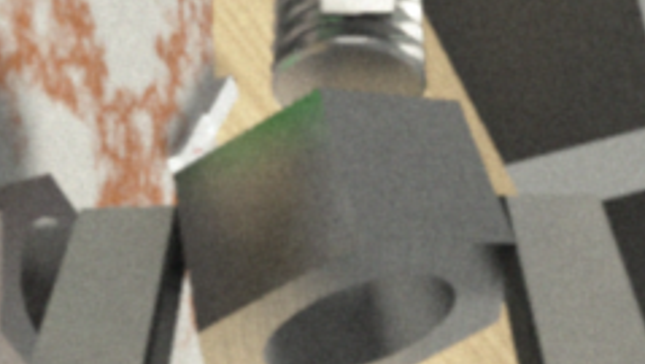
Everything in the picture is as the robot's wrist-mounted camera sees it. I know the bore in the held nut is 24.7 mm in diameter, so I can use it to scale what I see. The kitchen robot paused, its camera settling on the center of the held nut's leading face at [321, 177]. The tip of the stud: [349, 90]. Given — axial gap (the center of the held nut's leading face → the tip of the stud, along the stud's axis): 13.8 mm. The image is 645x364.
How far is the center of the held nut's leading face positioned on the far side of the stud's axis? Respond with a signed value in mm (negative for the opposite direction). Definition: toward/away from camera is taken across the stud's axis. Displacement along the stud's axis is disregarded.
-0.6
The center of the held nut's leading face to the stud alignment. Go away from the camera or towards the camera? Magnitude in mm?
Away, 0.6 mm
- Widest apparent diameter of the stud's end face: 147 px
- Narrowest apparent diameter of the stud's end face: 81 px
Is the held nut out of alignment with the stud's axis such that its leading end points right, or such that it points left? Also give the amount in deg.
Left, 14°
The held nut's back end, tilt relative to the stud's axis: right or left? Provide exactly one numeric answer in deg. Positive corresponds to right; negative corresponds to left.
14
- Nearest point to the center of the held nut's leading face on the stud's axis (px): [351, 178]
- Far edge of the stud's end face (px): [348, 129]
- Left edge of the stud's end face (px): [275, 92]
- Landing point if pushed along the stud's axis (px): [321, 89]
